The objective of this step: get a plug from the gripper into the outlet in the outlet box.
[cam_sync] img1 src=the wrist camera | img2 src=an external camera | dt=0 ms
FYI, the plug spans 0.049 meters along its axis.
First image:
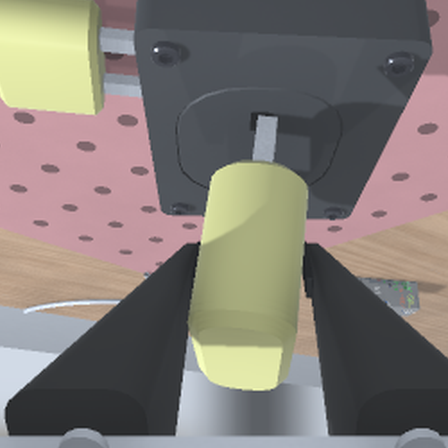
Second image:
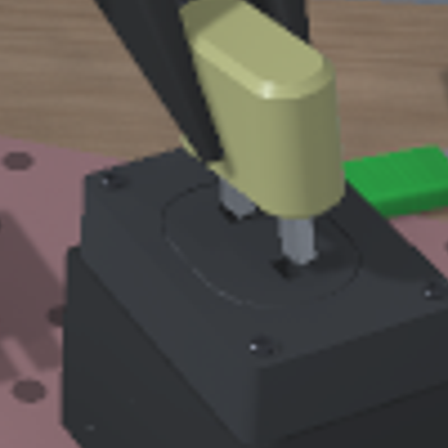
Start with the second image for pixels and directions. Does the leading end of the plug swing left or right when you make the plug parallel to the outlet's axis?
Left
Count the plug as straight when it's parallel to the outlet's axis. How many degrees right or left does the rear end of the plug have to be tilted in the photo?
7.9° right.
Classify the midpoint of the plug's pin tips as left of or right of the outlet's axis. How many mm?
2 mm right
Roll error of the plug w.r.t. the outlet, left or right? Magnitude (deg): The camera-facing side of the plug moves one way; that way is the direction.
3.9° right
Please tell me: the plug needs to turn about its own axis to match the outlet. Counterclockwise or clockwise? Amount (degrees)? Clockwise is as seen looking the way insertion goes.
3.9° clockwise
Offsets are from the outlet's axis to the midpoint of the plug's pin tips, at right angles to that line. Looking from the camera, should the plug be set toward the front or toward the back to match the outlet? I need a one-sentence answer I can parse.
It should be set toward the front.
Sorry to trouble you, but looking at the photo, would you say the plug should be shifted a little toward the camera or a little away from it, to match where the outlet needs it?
toward
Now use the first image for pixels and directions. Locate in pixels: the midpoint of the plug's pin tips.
x=266, y=155
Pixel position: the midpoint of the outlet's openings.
x=257, y=149
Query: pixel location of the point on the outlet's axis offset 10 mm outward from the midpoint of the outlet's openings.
x=257, y=188
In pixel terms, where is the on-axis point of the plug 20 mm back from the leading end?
x=257, y=232
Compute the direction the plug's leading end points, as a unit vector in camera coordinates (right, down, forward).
[0.11, -0.89, 0.44]
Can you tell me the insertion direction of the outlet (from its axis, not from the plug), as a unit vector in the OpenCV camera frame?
[0.00, -0.93, 0.37]
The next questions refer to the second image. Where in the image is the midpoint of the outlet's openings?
x=259, y=240
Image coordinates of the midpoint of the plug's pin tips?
x=268, y=232
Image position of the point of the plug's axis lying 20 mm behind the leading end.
x=261, y=153
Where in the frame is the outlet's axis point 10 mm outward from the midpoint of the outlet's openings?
x=262, y=201
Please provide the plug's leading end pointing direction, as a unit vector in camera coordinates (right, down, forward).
[0.11, 0.92, 0.39]
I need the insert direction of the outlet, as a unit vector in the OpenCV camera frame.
[-0.03, 0.92, 0.40]
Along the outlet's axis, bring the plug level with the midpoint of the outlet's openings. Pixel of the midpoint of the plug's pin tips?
x=268, y=238
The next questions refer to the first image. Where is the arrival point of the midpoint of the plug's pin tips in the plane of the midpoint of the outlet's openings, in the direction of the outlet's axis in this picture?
x=266, y=149
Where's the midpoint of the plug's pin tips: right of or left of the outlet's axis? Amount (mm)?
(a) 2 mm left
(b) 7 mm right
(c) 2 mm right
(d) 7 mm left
c
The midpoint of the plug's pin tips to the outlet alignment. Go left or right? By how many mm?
2 mm left
